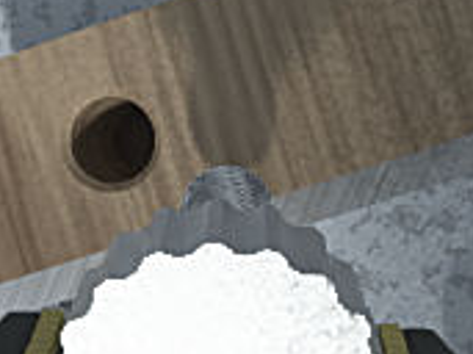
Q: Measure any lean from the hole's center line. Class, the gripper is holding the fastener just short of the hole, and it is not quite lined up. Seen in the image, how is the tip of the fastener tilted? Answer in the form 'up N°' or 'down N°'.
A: up 15°
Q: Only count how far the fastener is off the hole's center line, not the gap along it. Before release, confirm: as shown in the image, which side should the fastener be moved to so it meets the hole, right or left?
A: Left
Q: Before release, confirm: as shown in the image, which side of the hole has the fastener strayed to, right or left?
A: Right
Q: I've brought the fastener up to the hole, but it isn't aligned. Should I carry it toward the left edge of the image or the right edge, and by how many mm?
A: The left edge, 15.4 mm
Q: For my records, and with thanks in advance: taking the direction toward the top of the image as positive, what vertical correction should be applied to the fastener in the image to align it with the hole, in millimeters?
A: +7.0 mm
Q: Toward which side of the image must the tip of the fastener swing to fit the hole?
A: Right
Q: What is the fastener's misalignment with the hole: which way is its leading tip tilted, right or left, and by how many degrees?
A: Left, 8 degrees
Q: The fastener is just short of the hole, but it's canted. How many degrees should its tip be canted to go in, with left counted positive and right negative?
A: -8°
